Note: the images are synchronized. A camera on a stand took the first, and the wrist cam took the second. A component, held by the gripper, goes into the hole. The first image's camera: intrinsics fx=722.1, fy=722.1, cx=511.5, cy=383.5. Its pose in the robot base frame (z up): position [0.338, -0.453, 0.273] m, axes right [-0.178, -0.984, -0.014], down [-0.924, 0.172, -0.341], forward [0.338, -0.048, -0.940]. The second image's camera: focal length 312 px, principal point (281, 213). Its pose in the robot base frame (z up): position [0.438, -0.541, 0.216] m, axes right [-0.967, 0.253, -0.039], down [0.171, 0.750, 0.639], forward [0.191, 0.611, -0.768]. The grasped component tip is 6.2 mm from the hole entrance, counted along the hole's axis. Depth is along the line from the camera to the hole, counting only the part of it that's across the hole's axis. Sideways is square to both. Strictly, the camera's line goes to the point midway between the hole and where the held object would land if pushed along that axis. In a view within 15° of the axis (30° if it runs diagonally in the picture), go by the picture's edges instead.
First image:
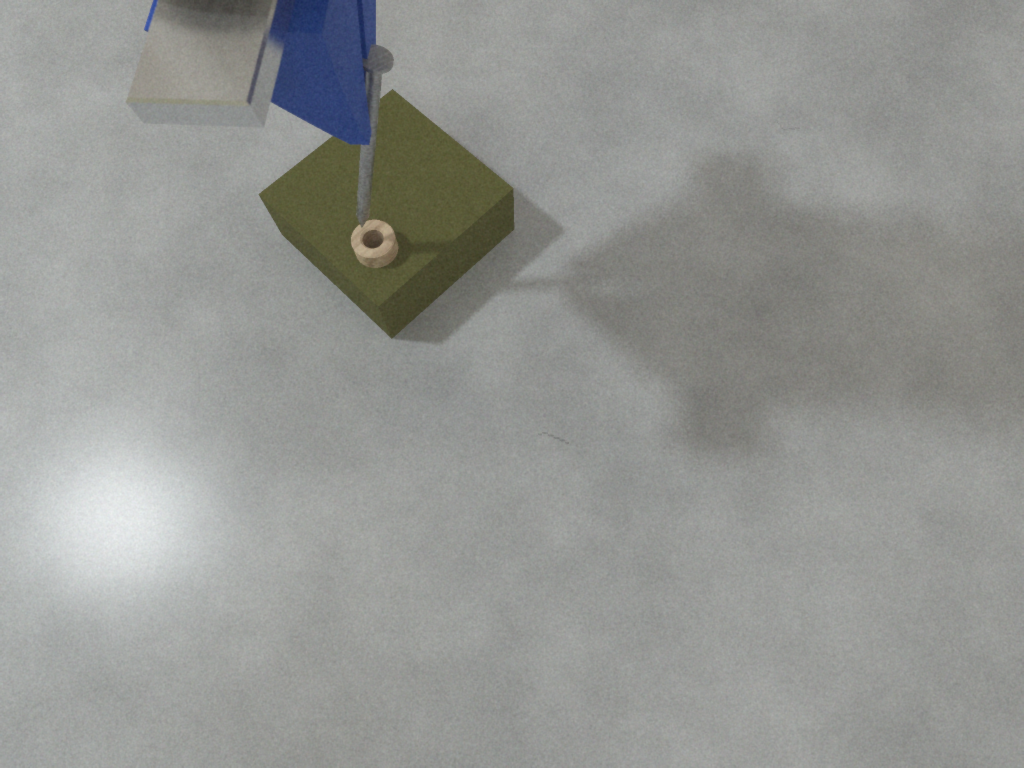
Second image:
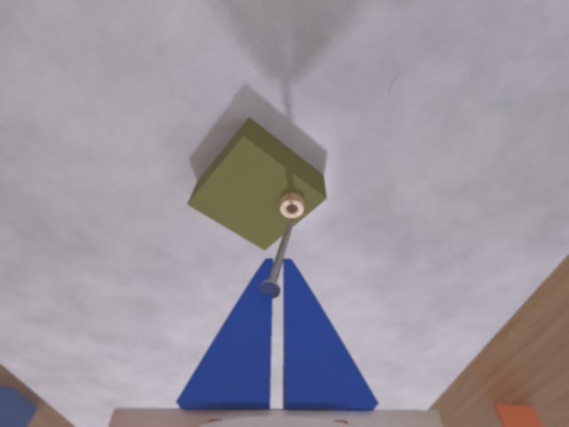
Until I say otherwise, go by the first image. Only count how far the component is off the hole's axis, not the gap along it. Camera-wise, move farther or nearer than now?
Nearer
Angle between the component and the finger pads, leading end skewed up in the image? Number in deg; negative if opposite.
-10
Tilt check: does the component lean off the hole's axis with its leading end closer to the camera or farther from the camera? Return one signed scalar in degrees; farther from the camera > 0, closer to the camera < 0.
-1
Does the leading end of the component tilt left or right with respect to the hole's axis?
Left
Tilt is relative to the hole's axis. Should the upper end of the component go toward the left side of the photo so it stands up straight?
Yes
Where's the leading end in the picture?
(361, 226)
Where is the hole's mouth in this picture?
(372, 238)
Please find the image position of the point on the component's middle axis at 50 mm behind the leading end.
(371, 101)
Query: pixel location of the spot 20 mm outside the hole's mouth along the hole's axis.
(359, 201)
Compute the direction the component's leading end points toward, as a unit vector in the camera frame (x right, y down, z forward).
[-0.23, 0.43, 0.87]
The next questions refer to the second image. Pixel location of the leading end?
(291, 219)
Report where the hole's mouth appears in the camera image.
(291, 209)
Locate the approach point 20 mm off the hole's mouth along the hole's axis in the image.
(291, 232)
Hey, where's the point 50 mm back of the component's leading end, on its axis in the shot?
(275, 270)
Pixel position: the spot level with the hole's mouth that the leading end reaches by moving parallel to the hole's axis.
(291, 212)
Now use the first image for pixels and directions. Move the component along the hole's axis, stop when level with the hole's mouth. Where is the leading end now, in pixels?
(365, 237)
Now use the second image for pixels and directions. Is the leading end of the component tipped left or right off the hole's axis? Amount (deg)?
Right, 7°
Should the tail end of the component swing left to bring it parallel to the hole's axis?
No
